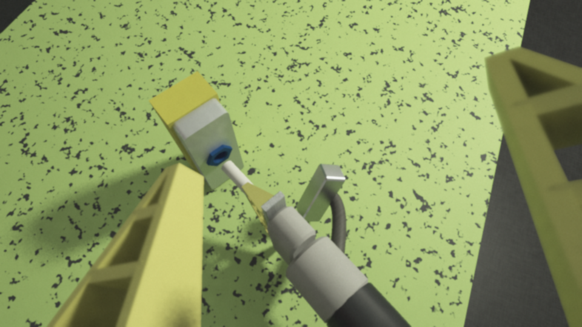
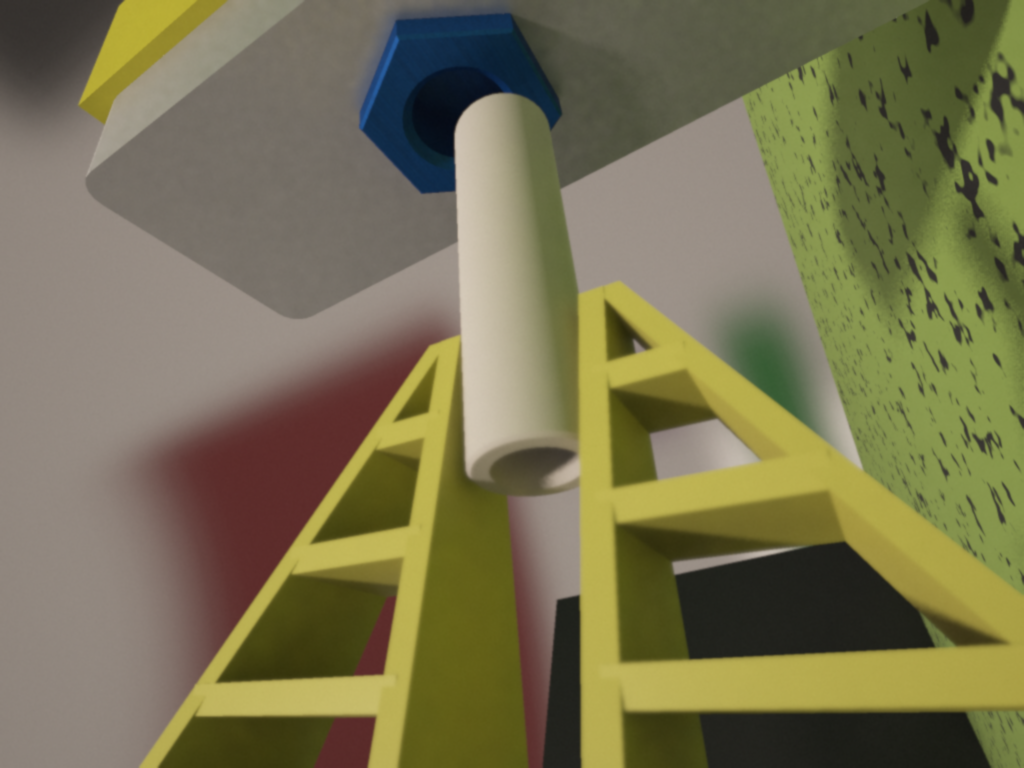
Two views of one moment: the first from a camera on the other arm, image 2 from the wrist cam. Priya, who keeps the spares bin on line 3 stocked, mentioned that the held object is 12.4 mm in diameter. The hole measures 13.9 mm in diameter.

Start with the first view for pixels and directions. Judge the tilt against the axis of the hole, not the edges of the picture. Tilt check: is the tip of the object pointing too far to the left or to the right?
left
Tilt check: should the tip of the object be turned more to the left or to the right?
right
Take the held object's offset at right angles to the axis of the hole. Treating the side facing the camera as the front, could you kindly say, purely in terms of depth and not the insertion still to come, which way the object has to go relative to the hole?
Toward the front
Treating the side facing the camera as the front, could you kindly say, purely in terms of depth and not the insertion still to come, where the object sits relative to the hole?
Behind it
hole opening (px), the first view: (220, 157)
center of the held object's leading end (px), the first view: (226, 165)
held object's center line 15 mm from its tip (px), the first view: (236, 175)
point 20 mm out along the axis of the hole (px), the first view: (232, 171)
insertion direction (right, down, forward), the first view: [-0.63, -0.71, 0.31]
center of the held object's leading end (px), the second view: (502, 138)
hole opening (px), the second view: (461, 122)
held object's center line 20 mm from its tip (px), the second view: (513, 246)
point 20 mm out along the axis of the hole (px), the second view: (471, 225)
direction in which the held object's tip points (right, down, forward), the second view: [-0.06, -0.83, 0.55]
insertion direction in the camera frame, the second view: [-0.10, -0.86, 0.50]
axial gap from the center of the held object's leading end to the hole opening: 7.9 mm
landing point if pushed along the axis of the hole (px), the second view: (496, 101)
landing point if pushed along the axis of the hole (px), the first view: (221, 159)
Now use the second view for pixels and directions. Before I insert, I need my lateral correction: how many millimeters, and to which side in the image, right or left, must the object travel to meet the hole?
5.2 mm, left
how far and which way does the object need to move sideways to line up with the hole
5.2 mm left
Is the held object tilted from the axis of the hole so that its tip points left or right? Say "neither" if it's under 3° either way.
neither
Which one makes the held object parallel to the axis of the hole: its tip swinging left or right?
left
